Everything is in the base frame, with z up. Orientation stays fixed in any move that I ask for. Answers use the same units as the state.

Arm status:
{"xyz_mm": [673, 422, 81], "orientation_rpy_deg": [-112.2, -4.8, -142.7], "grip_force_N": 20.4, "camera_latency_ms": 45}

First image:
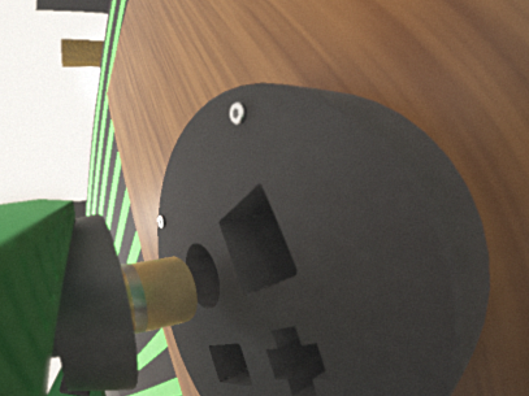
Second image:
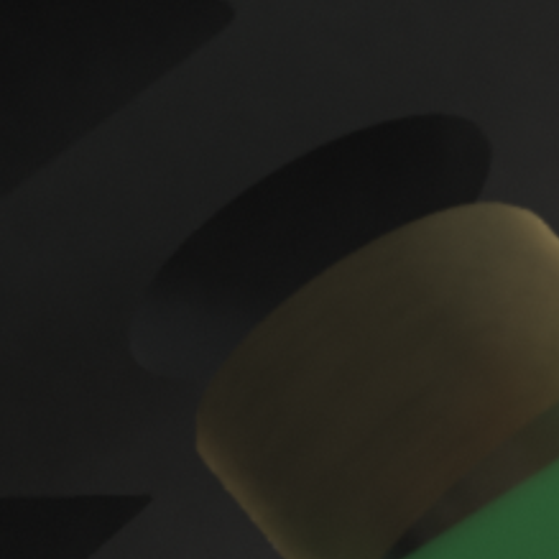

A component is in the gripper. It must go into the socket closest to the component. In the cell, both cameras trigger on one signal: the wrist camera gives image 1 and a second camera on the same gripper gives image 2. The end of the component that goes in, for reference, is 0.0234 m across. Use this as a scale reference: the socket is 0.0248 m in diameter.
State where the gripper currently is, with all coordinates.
[673, 422, 81]

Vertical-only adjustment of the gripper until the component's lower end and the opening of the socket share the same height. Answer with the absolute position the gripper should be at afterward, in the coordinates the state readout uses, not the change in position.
[673, 422, 72]

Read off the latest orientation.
[-112.2, -4.8, -142.7]
